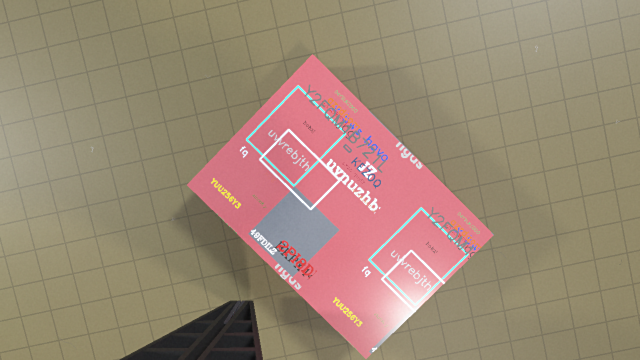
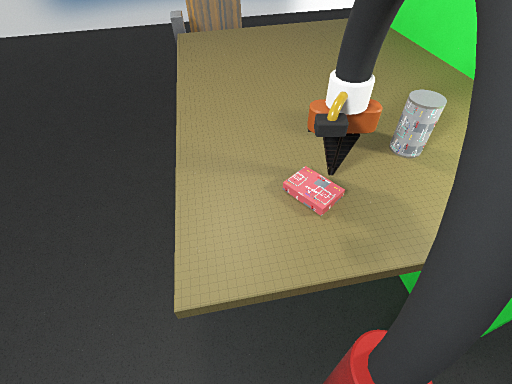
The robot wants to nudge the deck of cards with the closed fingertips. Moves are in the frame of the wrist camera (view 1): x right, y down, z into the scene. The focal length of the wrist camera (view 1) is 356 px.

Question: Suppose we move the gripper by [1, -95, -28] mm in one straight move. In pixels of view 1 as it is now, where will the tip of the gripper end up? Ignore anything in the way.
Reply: [225, 50]

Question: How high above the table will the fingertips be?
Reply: 34 mm

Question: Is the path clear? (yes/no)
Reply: no

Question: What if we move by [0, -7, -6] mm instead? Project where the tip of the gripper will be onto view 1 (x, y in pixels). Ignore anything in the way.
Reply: [238, 302]
